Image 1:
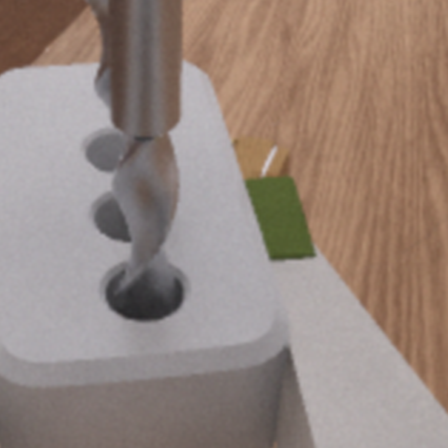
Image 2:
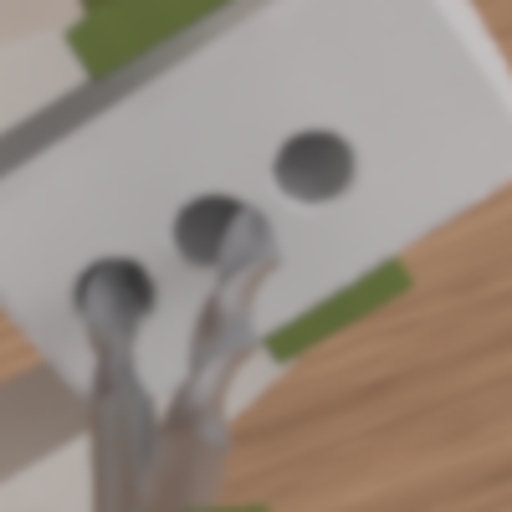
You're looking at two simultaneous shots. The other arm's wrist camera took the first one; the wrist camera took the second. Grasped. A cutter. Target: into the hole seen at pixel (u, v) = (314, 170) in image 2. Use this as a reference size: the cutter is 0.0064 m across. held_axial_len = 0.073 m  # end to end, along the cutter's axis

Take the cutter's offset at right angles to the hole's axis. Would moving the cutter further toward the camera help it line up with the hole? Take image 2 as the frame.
Yes
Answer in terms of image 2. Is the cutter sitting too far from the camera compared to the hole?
Yes
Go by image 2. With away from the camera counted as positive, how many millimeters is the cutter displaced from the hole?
4.6 mm
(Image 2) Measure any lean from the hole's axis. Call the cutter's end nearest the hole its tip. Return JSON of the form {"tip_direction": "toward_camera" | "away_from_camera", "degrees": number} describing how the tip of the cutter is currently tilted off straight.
{"tip_direction": "away_from_camera", "degrees": 4}
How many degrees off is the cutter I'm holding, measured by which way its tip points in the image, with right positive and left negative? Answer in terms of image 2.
14°
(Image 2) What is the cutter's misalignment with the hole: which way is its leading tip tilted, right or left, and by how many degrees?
Right, 14 degrees
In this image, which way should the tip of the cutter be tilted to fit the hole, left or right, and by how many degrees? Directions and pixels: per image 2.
Left, 14 degrees
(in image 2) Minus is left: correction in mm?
6.7 mm
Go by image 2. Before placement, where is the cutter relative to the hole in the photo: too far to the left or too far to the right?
It's too far to the left.
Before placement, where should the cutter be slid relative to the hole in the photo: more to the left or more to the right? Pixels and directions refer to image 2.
It should be slid more to the right.
